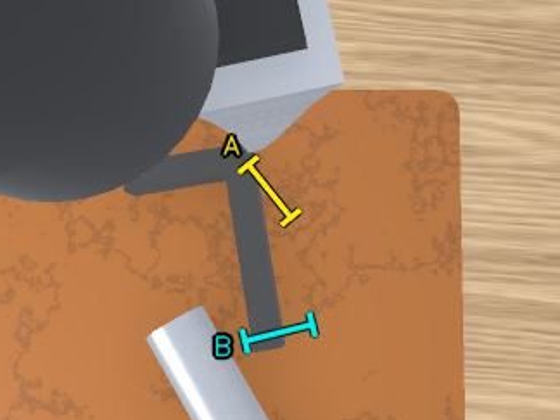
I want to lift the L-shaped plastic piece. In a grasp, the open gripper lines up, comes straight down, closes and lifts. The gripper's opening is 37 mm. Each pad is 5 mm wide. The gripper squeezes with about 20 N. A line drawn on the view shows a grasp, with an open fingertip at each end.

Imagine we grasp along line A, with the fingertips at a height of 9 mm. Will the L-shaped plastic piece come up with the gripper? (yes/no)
no
